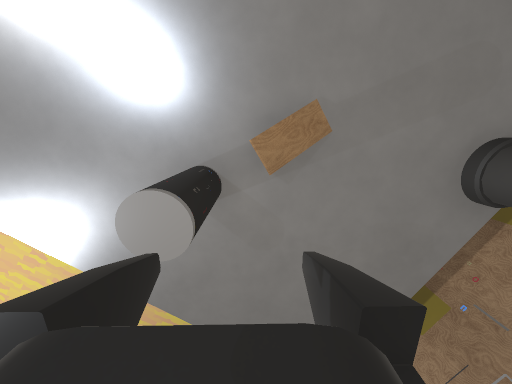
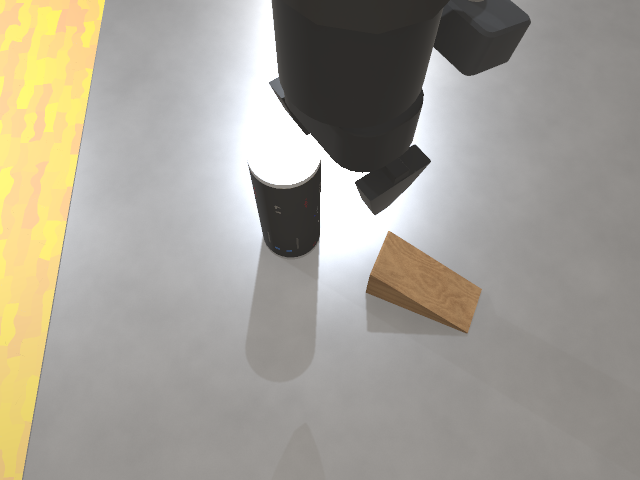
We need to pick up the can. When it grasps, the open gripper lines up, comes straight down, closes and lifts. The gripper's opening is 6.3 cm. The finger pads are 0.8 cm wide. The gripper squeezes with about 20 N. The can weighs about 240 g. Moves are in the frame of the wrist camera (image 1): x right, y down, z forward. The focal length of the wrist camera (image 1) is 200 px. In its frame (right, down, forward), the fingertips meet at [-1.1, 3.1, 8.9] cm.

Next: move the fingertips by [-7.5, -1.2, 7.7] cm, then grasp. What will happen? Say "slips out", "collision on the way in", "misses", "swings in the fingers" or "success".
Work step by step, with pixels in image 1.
Open fingertips: [114, 214] and [191, 213]
Their height above the table: 10.5 cm
Way in: a finger hits the can at [183, 224].
Answer: collision on the way in
